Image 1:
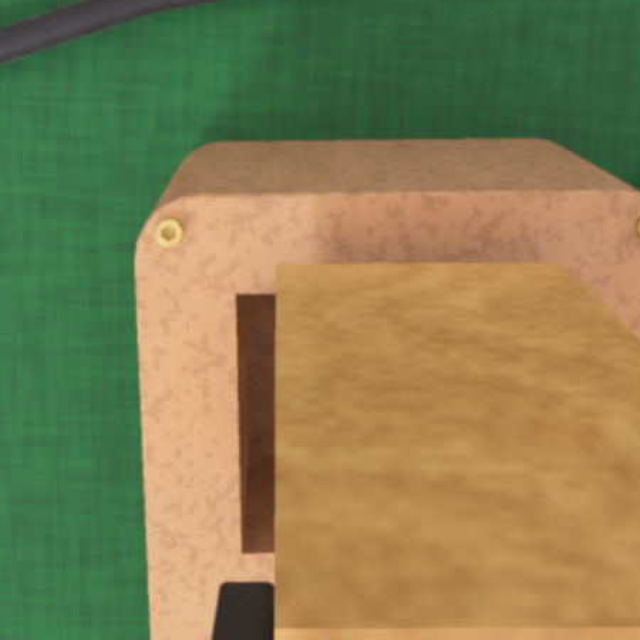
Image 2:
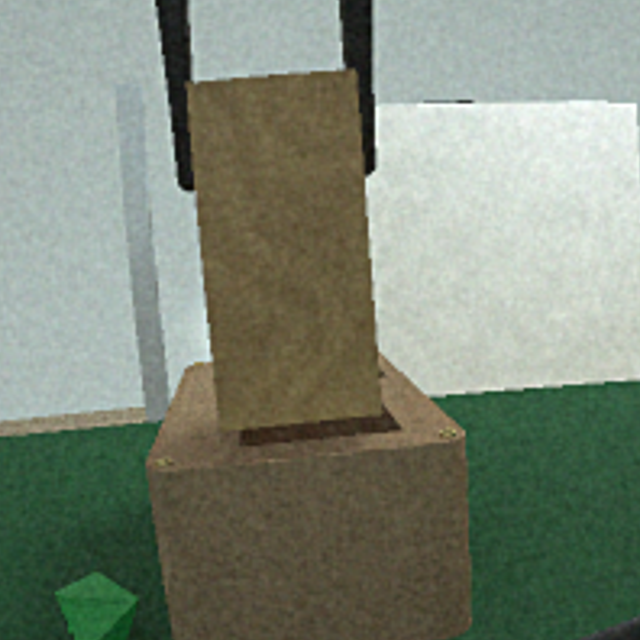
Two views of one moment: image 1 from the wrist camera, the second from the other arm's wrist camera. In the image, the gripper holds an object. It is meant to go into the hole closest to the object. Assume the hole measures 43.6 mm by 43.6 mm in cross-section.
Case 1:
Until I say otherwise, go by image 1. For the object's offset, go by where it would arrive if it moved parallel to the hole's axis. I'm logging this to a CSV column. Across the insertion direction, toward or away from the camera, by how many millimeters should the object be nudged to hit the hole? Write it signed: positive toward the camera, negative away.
-5.7
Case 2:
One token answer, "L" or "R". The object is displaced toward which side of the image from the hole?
R
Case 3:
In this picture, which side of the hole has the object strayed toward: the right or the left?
It has strayed toward the right.
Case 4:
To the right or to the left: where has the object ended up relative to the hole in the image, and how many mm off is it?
To the right, 6.7 mm
